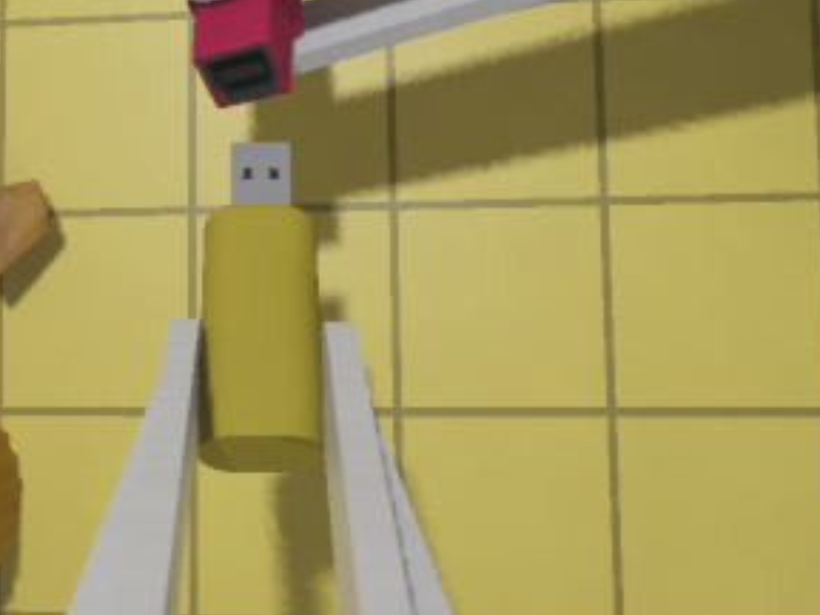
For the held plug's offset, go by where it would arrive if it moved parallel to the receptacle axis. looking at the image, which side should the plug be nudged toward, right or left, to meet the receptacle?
left
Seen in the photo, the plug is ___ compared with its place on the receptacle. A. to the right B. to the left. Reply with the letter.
A
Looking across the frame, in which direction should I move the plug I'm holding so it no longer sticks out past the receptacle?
To the left.
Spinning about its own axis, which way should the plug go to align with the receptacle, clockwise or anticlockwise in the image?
It should go anticlockwise.
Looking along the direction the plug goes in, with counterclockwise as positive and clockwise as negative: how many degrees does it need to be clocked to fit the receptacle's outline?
20°
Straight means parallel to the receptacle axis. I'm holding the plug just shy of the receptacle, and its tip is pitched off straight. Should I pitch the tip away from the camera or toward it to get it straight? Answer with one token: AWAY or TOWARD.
AWAY
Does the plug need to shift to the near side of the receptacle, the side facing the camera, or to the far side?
near
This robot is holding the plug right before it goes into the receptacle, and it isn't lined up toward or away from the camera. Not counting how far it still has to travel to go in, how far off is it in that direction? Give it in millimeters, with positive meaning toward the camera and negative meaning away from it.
-7.9 mm
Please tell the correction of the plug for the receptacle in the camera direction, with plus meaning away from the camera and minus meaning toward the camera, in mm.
-7.9 mm
